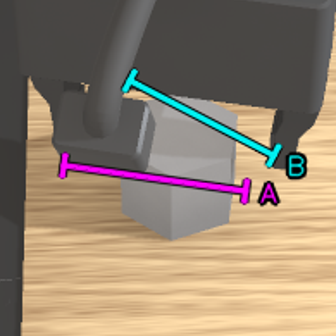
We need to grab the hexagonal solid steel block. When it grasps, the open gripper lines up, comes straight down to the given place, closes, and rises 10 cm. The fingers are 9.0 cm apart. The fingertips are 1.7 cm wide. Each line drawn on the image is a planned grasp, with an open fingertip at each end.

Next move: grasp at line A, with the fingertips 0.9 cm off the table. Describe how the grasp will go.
It's held firmly, and lifts cleanly.
